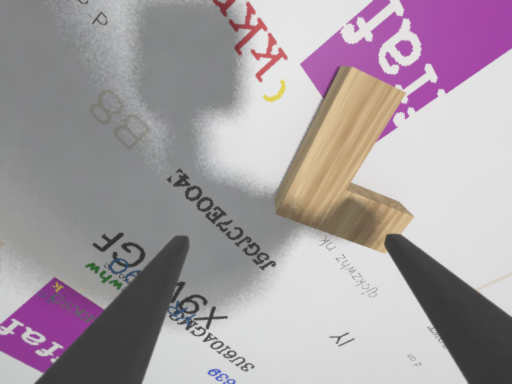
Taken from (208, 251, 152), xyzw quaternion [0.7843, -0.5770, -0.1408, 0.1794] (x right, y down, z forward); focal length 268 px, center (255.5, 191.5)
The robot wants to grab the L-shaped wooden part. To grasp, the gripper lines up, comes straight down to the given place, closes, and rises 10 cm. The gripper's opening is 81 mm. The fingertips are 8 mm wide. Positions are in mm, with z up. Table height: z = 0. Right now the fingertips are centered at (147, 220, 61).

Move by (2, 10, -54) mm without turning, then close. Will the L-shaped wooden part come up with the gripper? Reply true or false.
false

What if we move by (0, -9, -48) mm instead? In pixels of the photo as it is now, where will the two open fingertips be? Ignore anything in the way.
(223, 195) and (364, 193)

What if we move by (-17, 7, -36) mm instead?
(186, 222) and (331, 221)

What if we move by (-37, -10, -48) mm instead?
(210, 244) and (337, 243)

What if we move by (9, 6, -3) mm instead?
(180, 217) and (379, 215)

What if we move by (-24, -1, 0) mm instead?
(180, 282) and (359, 281)
